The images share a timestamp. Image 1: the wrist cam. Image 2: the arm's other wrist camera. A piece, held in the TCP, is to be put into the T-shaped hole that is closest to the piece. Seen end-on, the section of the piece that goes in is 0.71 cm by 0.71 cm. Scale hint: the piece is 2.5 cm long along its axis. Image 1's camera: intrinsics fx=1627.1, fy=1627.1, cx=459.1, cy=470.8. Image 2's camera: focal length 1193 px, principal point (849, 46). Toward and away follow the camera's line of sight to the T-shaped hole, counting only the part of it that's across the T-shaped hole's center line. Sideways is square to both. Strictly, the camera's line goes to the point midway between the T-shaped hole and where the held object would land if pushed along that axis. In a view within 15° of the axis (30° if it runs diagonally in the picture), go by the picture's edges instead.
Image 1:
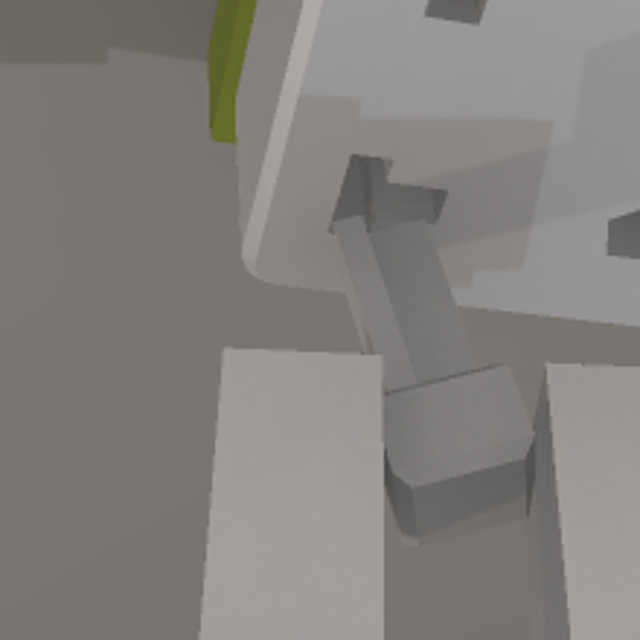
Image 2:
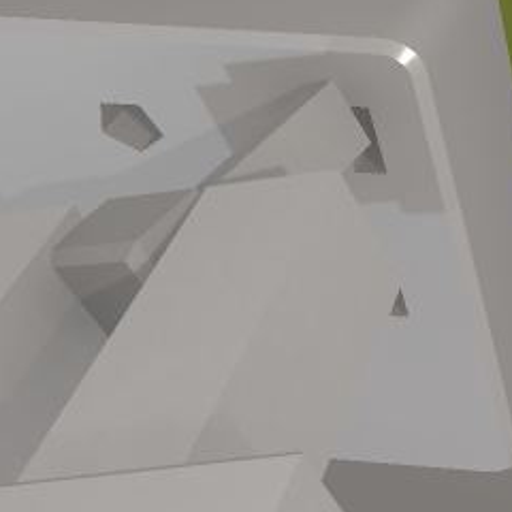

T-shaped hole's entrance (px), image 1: (391, 201)
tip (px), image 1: (381, 241)
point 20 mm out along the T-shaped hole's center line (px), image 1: (416, 402)
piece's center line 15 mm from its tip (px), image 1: (433, 393)
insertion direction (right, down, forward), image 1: [-0.11, -0.79, 0.60]
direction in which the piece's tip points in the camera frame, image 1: [-0.27, -0.81, 0.52]
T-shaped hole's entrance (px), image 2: (336, 139)
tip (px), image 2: (323, 115)
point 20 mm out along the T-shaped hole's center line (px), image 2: (227, 295)
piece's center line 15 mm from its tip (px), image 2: (209, 220)
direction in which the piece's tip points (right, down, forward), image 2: [0.26, -0.53, 0.81]
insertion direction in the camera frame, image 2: [0.09, -0.57, 0.82]
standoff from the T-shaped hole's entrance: 0.8 mm
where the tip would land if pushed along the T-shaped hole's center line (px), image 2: (327, 110)
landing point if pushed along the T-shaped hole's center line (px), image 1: (381, 233)
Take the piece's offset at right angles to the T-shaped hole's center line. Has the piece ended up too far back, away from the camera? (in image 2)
No
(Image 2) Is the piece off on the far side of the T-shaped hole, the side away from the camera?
No
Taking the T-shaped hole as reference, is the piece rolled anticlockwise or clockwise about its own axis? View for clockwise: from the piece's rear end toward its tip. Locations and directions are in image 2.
anticlockwise
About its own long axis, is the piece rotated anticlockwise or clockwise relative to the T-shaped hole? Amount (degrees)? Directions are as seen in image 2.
19 deg anticlockwise
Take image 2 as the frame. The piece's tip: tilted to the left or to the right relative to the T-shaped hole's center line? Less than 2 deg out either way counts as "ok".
right
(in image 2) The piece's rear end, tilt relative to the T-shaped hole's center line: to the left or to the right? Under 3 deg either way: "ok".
left
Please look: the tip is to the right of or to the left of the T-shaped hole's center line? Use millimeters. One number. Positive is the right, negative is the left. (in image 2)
-2.2
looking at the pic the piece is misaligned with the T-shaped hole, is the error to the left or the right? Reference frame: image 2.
to the left
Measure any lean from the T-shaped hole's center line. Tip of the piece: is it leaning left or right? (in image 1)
Left.
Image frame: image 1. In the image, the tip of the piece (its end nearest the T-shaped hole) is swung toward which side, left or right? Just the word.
left
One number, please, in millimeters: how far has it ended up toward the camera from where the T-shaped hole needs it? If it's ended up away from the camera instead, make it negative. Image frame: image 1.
-3.3 mm
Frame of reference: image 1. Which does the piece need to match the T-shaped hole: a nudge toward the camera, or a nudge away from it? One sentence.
It needs a nudge toward the camera.
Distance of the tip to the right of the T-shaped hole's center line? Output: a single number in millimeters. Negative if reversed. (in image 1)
-1.1
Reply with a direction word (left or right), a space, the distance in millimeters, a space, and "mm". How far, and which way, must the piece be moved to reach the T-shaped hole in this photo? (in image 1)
right 1.1 mm
